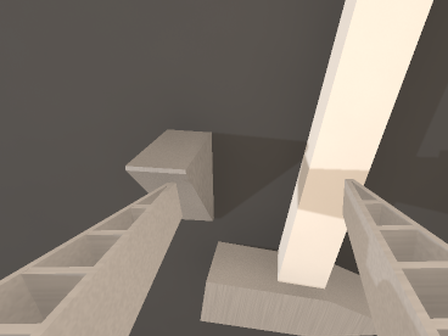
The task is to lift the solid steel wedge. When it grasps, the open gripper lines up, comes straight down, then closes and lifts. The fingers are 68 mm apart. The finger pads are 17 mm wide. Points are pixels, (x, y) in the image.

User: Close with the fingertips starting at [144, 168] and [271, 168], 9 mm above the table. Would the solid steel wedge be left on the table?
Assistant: No
